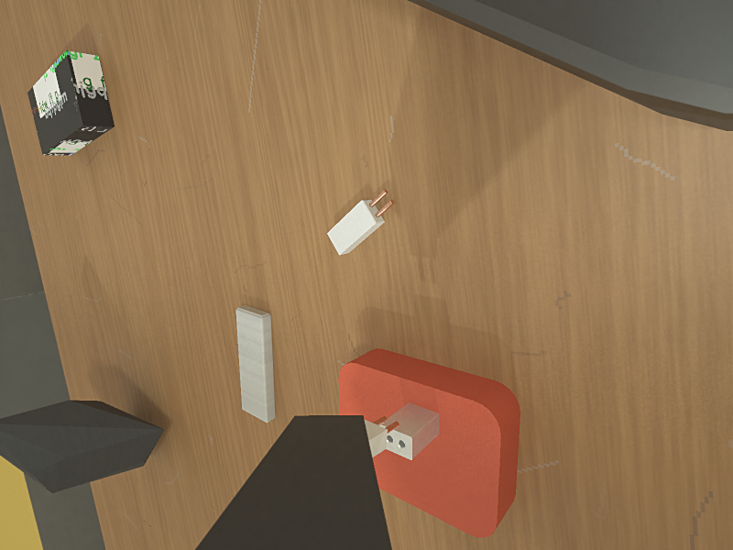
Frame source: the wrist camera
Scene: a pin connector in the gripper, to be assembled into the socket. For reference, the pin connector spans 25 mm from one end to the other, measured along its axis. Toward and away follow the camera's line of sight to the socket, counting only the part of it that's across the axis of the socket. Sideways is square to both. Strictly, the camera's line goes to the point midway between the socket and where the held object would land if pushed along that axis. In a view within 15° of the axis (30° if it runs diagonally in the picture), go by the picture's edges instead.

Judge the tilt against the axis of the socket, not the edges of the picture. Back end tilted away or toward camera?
toward
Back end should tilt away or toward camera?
away
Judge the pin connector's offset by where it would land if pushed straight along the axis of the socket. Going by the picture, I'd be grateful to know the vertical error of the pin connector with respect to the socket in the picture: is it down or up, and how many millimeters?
Up, 4.2 mm
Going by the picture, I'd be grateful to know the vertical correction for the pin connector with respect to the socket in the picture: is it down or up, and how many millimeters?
Down, 4.2 mm
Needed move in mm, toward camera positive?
-4.4 mm
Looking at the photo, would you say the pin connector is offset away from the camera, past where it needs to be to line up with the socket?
No
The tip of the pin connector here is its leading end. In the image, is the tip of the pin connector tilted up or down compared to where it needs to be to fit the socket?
down
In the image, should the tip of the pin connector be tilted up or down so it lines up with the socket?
up
